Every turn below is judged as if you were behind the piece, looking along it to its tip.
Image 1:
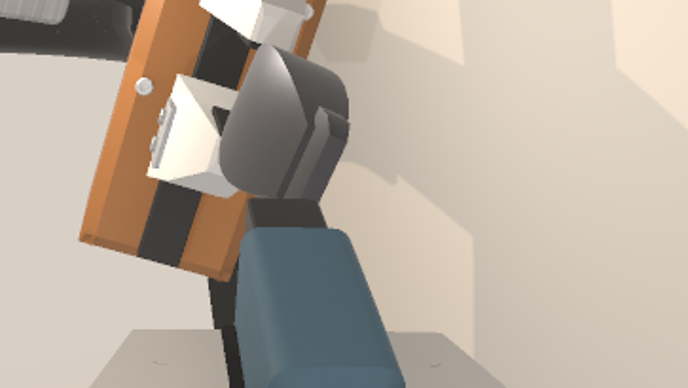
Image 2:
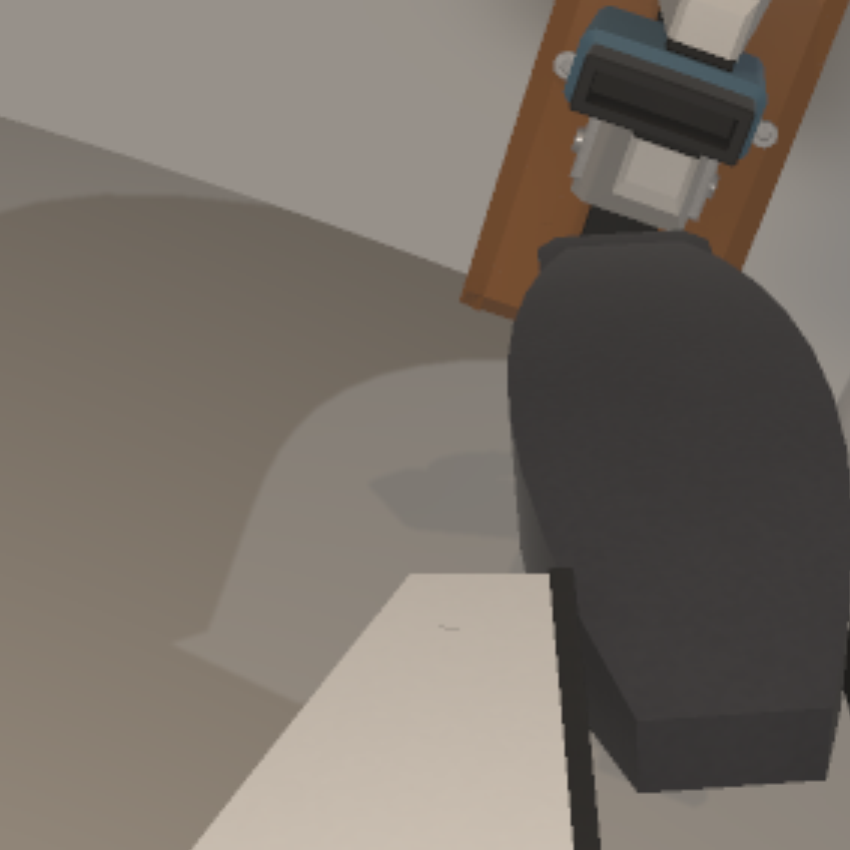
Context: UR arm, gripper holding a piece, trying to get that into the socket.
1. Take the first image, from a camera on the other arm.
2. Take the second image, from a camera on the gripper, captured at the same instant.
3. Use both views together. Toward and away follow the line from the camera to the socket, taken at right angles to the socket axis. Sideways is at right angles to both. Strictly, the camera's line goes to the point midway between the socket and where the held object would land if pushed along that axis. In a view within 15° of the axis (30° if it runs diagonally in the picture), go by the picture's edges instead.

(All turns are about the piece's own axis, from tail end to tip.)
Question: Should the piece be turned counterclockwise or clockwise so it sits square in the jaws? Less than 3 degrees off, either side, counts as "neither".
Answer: Clockwise
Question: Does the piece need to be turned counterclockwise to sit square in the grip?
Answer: No
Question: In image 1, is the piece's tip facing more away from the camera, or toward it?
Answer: Toward
